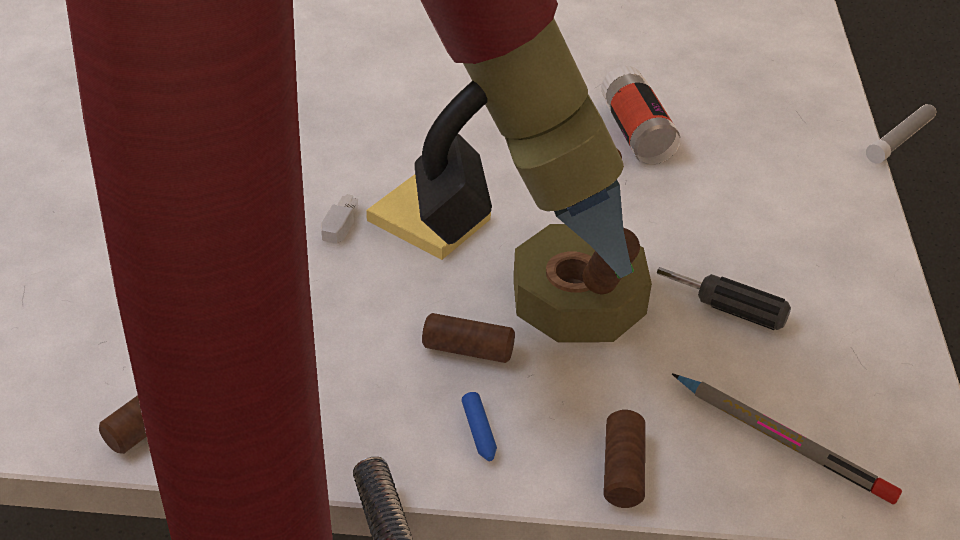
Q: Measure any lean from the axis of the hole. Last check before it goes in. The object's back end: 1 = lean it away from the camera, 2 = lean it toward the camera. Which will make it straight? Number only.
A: 1

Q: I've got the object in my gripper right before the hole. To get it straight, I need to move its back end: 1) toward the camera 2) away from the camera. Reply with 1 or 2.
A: 2

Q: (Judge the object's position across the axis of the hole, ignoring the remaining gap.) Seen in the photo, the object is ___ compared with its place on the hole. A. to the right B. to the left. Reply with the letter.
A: A

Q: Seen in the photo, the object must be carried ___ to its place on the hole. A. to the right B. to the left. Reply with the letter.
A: B

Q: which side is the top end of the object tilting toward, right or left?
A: right

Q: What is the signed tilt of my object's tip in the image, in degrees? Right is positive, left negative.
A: -10.3°

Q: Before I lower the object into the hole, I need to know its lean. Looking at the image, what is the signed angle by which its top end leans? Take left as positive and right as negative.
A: -10.3°

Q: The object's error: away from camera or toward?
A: Toward the camera.
